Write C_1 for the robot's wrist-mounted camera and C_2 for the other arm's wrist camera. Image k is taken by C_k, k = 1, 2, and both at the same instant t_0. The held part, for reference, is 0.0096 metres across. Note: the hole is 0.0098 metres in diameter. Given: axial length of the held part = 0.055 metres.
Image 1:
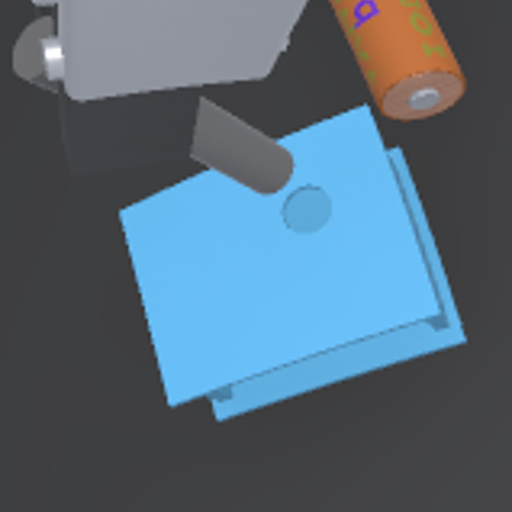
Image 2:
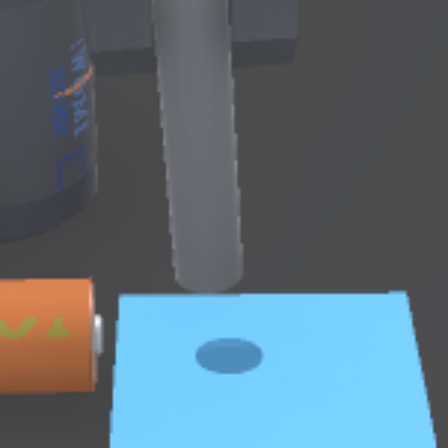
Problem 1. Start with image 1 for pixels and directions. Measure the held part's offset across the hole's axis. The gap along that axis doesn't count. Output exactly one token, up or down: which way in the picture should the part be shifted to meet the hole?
down

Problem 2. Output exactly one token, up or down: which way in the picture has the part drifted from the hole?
up

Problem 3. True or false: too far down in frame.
False

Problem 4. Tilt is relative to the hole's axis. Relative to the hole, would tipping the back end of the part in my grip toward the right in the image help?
Yes

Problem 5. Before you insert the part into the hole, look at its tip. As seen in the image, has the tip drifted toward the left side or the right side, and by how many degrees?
The right side, 9 degrees

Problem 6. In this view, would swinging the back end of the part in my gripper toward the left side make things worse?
Yes

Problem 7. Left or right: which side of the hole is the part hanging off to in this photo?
left
